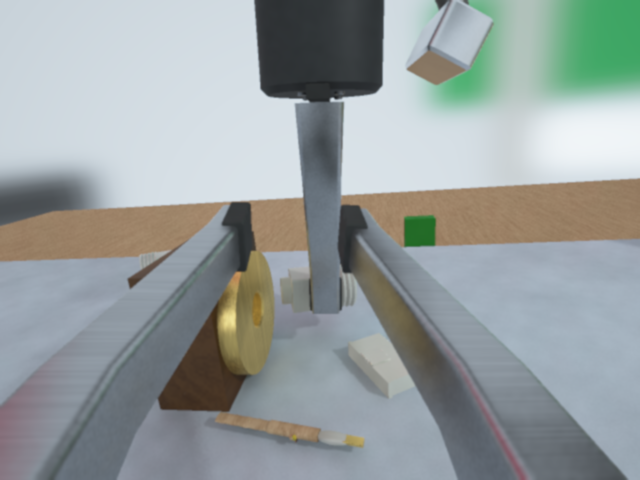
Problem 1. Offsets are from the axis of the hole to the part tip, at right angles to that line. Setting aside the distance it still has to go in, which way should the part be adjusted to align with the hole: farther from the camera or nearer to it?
Nearer
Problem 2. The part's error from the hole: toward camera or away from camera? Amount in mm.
Away from camera, 22 mm.
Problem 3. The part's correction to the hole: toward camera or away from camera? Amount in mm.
Toward camera, 22 mm.
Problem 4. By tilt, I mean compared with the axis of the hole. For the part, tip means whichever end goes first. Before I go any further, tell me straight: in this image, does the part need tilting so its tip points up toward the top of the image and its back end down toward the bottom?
Yes
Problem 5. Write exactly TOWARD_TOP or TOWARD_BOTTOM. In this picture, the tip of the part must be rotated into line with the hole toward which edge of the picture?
TOWARD_TOP
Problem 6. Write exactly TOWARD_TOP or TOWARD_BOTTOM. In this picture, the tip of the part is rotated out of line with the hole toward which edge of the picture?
TOWARD_BOTTOM
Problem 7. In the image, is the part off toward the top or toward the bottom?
Top
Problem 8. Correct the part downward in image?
Yes
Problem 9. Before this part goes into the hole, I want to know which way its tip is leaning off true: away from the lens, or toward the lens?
Toward the lens
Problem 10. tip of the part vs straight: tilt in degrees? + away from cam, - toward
-18°
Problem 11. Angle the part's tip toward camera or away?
away
